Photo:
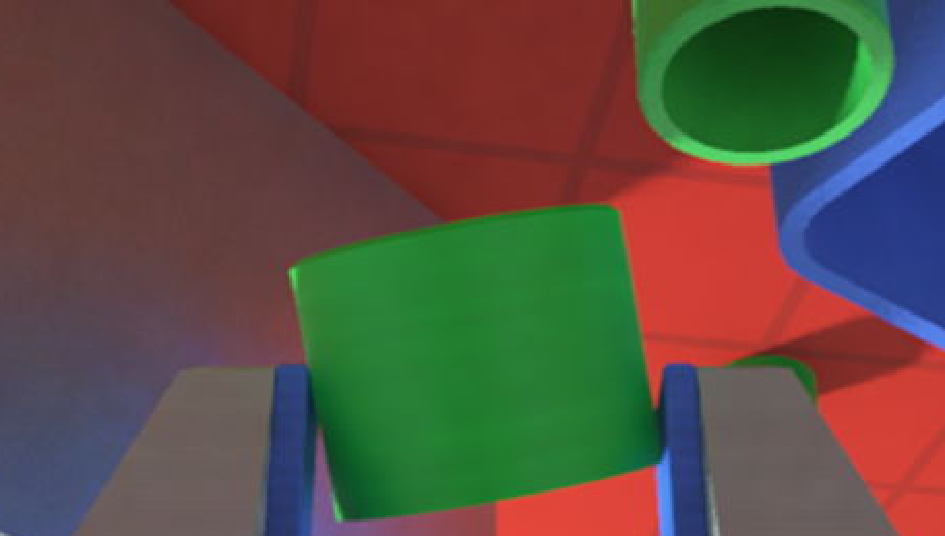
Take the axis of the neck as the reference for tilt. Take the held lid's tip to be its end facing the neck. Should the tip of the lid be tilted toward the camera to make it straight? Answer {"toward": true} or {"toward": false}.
{"toward": false}
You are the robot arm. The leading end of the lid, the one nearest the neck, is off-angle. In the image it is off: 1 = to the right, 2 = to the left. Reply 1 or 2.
2
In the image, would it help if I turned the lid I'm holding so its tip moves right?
Yes
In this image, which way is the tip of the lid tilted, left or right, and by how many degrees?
Left, 7 degrees
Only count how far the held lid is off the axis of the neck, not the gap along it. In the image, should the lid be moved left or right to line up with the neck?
Right
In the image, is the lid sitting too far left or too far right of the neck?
Left
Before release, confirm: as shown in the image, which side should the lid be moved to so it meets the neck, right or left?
Right
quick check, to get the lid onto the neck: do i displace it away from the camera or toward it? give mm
toward the camera, 3 mm
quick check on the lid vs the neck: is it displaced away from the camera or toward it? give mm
away from the camera, 3 mm
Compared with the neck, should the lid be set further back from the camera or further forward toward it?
Further forward
